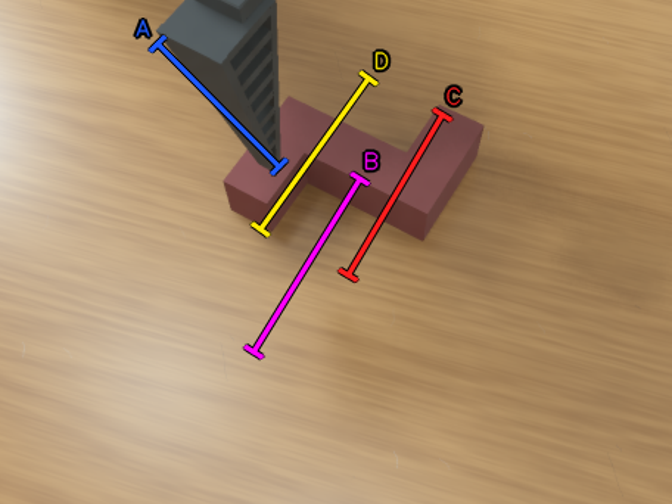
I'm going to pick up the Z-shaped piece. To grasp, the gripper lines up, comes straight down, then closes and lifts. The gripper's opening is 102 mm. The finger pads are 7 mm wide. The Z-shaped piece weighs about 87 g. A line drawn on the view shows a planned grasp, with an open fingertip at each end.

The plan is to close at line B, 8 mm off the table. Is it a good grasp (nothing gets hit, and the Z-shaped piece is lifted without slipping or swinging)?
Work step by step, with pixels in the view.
Open fingertips: (253, 351) and (360, 178)
Way in: a finger hits the Z-shaped piece at (367, 160).
Answer: No
